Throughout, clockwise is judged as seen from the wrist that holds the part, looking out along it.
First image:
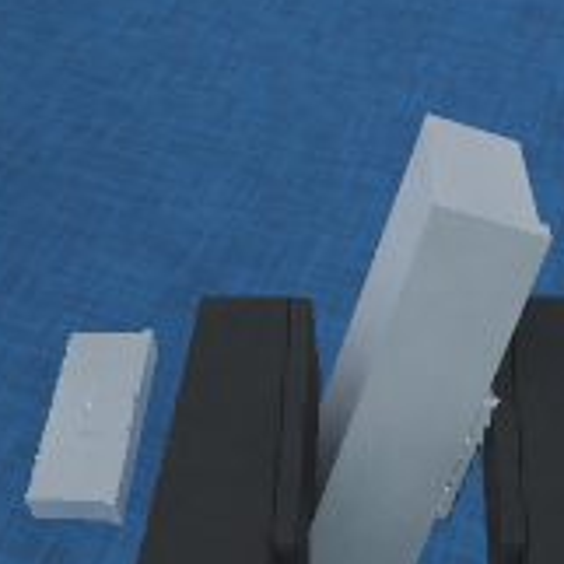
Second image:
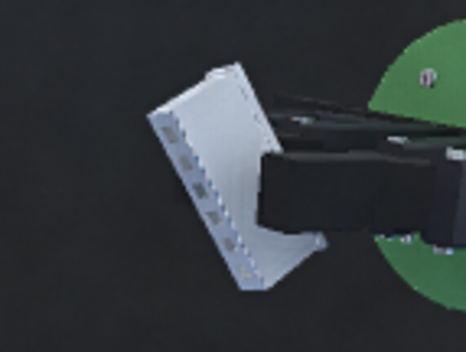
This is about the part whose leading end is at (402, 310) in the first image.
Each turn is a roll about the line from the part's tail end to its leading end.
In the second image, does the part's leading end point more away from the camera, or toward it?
Toward

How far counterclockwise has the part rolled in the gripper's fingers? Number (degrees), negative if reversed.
-18
